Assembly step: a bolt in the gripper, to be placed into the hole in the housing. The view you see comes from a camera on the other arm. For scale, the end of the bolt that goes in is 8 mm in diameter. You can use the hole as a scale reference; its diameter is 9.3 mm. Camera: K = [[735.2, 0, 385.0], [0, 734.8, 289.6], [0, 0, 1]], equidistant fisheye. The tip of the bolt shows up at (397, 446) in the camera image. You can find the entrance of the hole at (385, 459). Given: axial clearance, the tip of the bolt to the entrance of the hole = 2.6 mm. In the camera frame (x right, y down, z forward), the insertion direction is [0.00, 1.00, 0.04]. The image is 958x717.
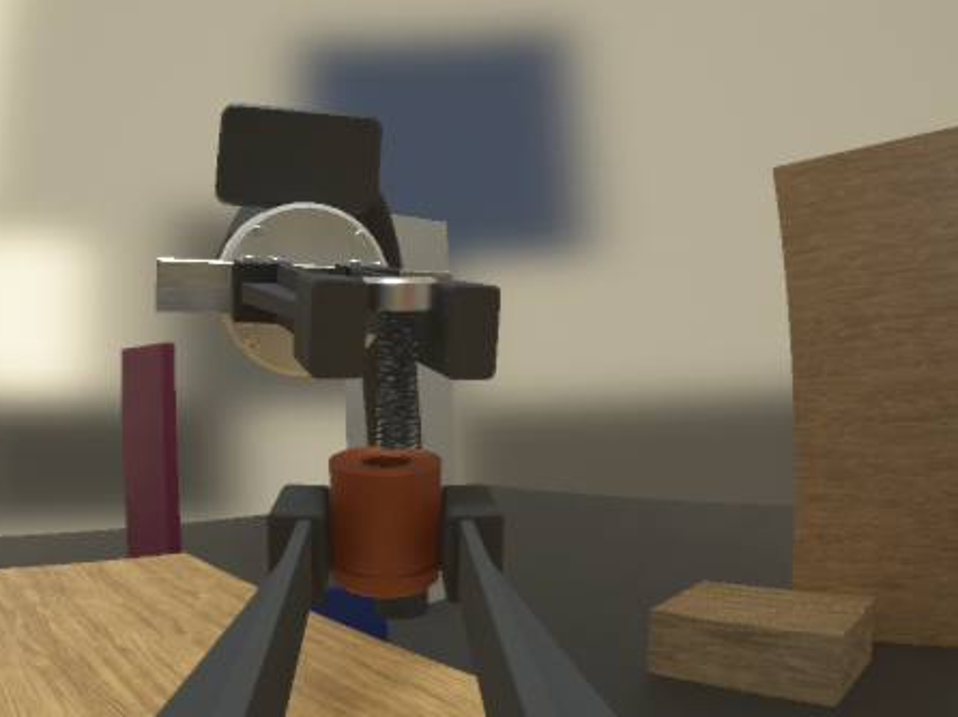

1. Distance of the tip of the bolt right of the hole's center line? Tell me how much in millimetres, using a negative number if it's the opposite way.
2
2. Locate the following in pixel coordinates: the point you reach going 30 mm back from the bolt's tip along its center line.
(397, 289)
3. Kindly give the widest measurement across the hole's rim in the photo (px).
48 px
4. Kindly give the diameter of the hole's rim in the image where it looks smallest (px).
13 px
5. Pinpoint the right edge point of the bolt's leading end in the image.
(417, 446)
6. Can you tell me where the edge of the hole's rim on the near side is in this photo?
(385, 466)
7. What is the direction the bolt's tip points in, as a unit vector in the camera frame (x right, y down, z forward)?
[0.00, 1.00, 0.04]
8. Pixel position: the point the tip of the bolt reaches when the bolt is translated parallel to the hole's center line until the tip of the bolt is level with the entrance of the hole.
(397, 459)
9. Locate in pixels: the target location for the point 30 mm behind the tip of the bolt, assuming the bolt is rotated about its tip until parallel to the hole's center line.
(397, 289)
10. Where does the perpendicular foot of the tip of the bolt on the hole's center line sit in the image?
(385, 446)
